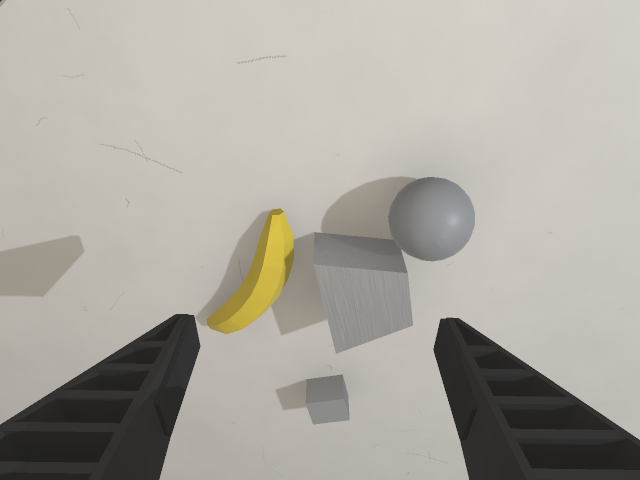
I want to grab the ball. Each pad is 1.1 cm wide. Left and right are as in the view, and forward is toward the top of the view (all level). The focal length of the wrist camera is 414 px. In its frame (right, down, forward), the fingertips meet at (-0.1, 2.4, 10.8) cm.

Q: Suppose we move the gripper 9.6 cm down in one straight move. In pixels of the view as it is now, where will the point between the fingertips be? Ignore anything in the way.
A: (319, 178)

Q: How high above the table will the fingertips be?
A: 6.2 cm

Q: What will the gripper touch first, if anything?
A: Nothing
